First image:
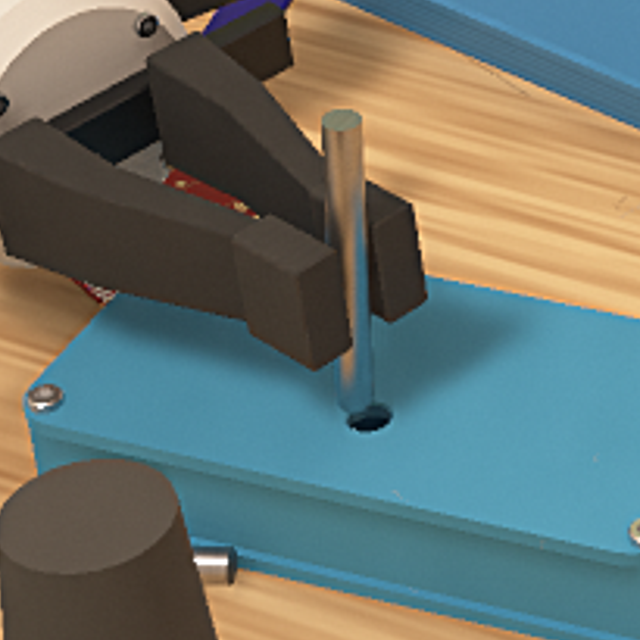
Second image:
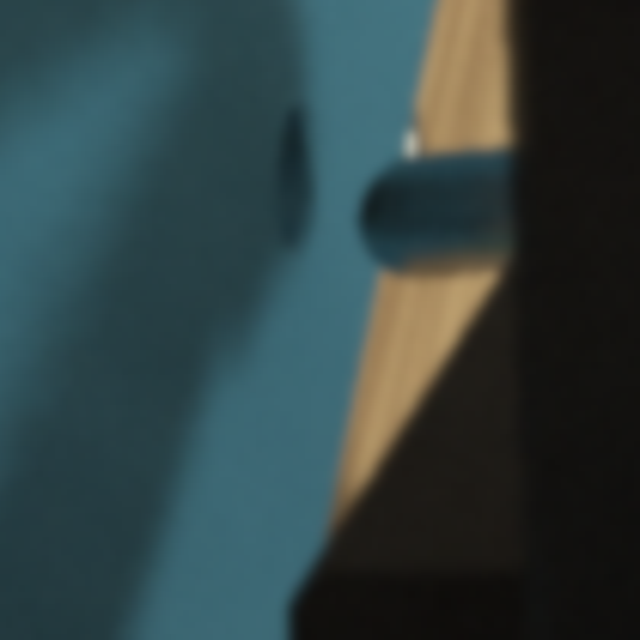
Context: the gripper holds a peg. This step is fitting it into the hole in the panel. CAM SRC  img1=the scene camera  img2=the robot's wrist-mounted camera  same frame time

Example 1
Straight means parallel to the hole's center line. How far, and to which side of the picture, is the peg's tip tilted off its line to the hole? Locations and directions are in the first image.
4° to the left
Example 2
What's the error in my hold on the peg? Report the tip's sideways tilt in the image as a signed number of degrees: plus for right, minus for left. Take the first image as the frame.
-4°
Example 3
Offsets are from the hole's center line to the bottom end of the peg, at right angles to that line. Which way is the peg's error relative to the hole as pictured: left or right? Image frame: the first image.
Left
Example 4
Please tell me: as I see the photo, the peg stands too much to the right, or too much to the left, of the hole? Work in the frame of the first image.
Too much to the left
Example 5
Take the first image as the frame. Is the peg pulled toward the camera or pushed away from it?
pulled
